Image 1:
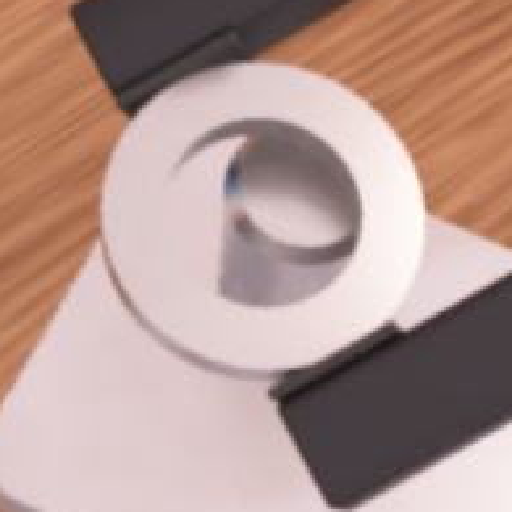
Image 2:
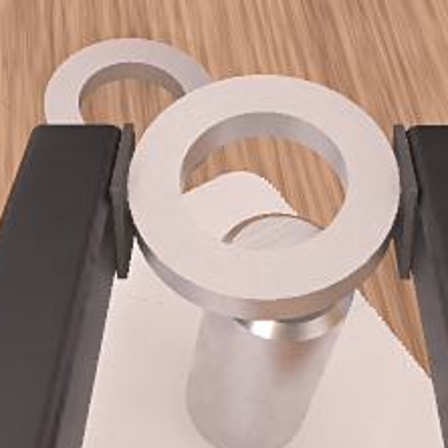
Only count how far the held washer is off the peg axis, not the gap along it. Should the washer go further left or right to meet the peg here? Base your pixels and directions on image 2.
right
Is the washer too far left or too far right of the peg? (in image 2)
left
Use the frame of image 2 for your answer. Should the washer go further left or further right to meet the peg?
right
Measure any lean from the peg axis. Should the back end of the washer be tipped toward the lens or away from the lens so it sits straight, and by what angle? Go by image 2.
Away from the lens, 2.1°
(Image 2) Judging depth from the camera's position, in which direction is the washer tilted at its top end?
Toward the camera's position
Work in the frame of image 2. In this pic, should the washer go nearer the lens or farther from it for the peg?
Nearer
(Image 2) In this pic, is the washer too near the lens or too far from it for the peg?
Too far
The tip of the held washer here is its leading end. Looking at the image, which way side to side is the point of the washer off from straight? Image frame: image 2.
Right
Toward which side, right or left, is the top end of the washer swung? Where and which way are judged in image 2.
left
